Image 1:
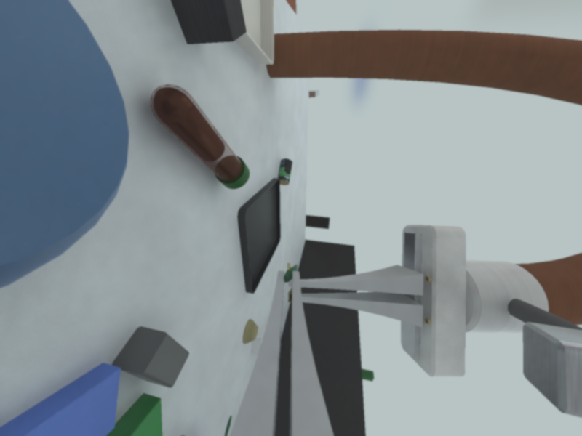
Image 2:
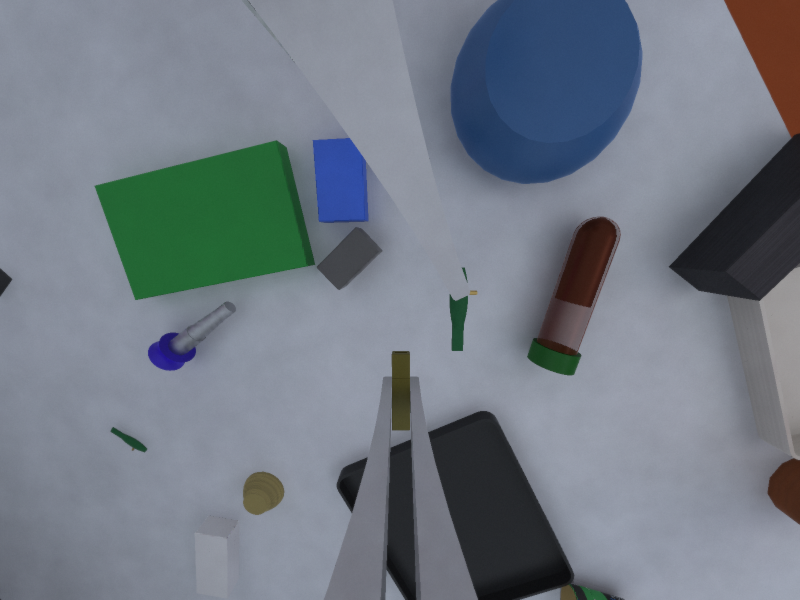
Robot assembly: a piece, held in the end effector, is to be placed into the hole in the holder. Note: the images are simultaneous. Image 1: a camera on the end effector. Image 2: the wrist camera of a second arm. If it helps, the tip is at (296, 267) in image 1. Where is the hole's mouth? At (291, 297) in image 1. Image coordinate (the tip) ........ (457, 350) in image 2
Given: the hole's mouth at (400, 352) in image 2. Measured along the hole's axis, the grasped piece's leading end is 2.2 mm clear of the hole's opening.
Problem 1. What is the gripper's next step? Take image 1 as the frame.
Turn the piece 5° clockwise, as seen from its back end. Move the piece 4.8 mm left and 24.1 mm toward the bottom of the picture. Then guide it straight in.
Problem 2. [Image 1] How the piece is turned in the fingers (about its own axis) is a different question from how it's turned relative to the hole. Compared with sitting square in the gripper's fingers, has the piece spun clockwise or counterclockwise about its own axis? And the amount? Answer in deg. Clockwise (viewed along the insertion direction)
Can't tell exactly from this view: probably between 19° clockwise and 21° counterclockwise. I'd look again from closer, or from another side.
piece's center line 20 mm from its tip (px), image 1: (290, 273)
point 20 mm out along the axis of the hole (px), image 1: (284, 307)
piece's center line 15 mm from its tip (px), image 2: (458, 316)
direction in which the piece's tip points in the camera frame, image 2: [0.00, 0.99, 0.15]
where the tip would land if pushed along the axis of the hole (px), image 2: (457, 355)
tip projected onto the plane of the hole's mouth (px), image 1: (297, 266)
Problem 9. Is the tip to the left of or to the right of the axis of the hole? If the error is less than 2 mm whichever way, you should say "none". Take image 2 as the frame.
right
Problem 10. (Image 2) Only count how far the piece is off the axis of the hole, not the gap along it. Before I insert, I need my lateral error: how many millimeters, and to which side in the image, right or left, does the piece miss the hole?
24.5 mm, right
